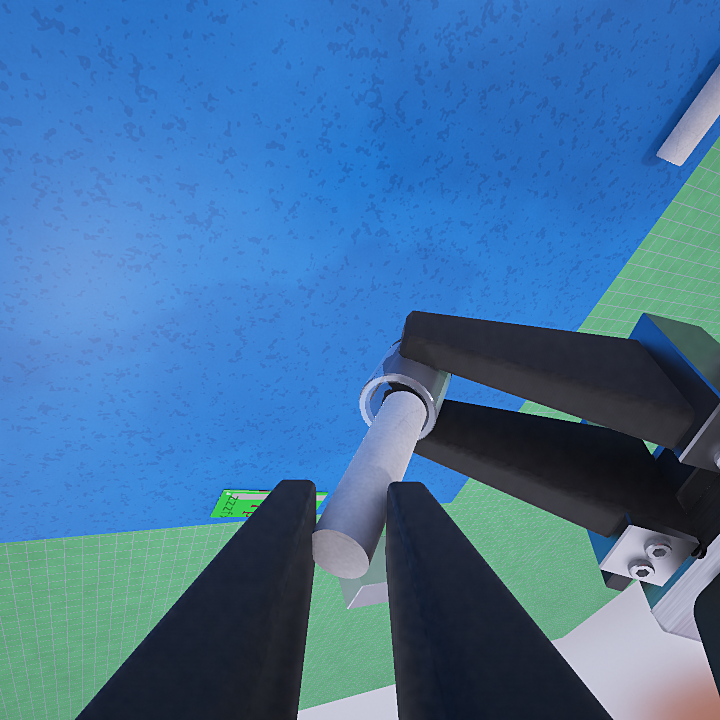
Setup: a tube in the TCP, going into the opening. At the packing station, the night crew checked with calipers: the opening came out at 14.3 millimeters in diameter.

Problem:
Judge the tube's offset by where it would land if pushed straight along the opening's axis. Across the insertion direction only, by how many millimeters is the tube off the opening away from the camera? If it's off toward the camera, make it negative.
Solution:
-1.8 mm

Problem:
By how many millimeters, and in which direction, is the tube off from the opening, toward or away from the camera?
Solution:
1.8 mm toward the camera

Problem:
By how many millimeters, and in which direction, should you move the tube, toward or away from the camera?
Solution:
1.8 mm away from the camera

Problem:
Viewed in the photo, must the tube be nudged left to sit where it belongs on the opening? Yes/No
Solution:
Yes
